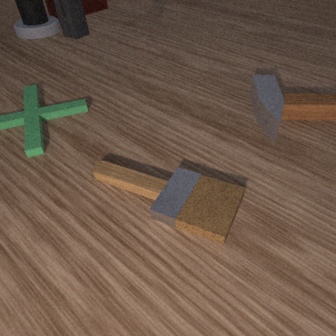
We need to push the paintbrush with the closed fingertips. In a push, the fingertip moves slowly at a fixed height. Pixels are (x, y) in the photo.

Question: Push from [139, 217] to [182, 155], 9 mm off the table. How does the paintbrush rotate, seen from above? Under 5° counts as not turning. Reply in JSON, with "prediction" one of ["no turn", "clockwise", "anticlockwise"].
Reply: {"prediction": "clockwise"}
